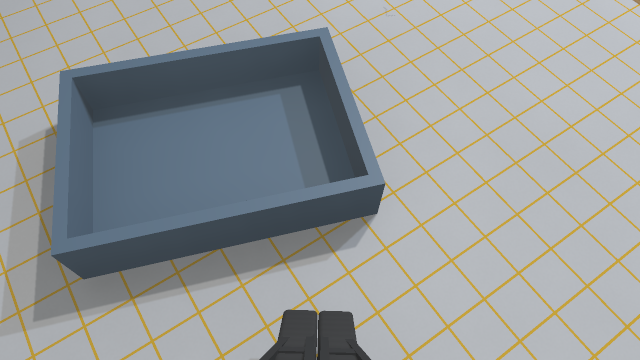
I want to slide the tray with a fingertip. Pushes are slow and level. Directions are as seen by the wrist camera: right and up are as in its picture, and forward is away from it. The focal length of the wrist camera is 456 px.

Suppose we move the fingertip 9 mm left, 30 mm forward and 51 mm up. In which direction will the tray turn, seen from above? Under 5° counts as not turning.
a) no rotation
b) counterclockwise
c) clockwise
b
